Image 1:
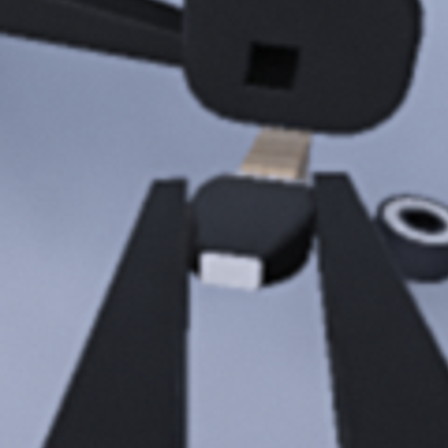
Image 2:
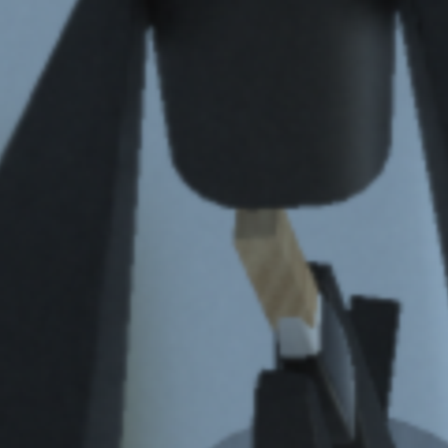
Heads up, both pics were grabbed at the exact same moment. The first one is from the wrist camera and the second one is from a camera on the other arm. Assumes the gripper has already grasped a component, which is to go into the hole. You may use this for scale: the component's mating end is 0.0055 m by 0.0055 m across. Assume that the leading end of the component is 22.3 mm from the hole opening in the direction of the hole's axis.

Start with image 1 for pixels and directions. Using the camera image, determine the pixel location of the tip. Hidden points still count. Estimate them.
(284, 154)
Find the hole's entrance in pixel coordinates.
(272, 68)
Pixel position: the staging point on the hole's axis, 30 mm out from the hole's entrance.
(285, 185)
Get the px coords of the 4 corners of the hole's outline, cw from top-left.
(252, 43), (300, 50), (291, 92), (245, 86)
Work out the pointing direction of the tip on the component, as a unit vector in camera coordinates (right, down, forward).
[0.18, -0.20, 0.96]
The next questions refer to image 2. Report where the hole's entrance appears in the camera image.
(250, 125)
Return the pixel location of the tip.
(256, 219)
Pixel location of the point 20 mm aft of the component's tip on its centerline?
(298, 318)
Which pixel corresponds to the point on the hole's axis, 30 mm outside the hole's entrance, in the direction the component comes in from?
(260, 252)
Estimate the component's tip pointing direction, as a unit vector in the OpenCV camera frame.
[-0.29, -0.75, -0.60]
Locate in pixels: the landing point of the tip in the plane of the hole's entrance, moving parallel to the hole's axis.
(248, 122)
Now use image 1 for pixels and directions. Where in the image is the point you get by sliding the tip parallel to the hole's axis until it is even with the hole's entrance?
(275, 70)
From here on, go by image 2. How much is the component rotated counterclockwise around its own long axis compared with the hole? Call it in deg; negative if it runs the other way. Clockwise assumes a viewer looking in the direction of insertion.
5
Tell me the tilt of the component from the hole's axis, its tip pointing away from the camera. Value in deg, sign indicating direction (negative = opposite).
12
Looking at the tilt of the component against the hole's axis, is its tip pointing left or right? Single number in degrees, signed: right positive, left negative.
-12
